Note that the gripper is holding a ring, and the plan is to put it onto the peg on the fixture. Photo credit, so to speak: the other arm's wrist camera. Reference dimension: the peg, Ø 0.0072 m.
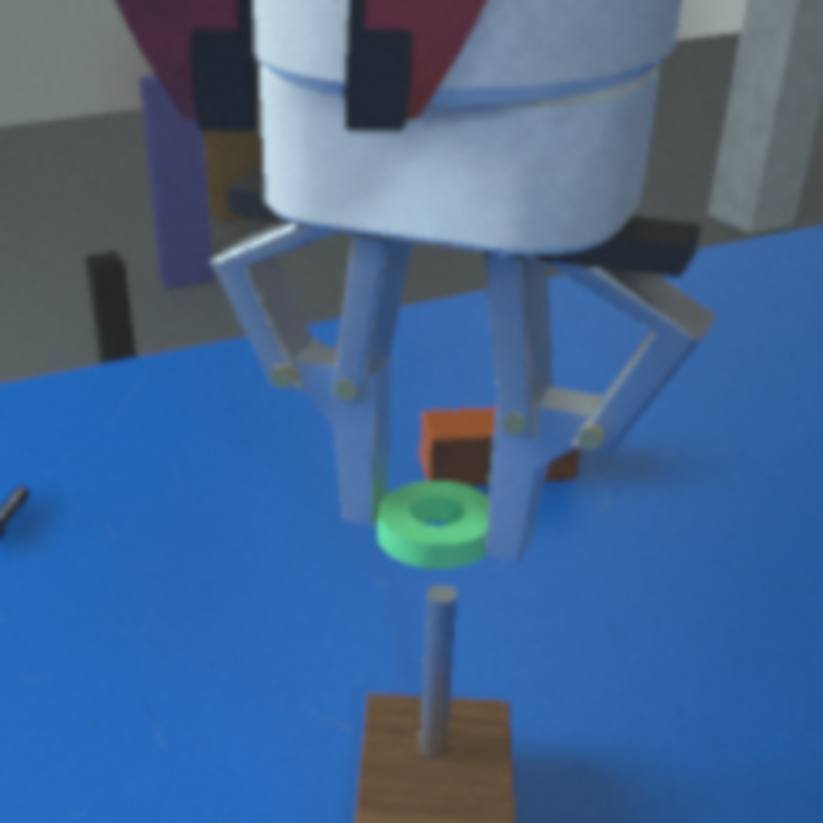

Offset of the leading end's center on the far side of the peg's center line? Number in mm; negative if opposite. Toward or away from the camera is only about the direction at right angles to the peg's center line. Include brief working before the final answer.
Leading end at x=436, y=536, peg at x=442, y=593
Gap along the axis ≈ 19.1 mm
Pushed straight on, it lands at x=432, y=604
Its miss has a component of 11.7 px towards the camera
Scale that way ≈ 2.5 px/mm
Offset = 11.7 / 2.5 = 4.7 mm
=> -4.7

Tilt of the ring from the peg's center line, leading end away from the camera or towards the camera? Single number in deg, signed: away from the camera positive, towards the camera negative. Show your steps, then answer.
Leading end at x=436, y=536
10 mm back along its center line: x=438, y=498
If it were straight, that would be at x=438, y=498
The difference has a component of 0.0 px away from the camera
At about 2.37 px/mm, that's 0.0 / 2.37 = 0.0 mm
Its top leans asin(0.0 / 10) = 0° that way
=> 0
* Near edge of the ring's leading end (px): x=434, y=569
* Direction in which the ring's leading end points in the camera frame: [0.03, 0.80, 0.60]
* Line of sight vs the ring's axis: 57°
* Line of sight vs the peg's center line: 54°
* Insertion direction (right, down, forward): [0.03, 0.80, 0.60]
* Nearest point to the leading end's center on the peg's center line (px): x=445, y=525
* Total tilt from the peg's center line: 0°
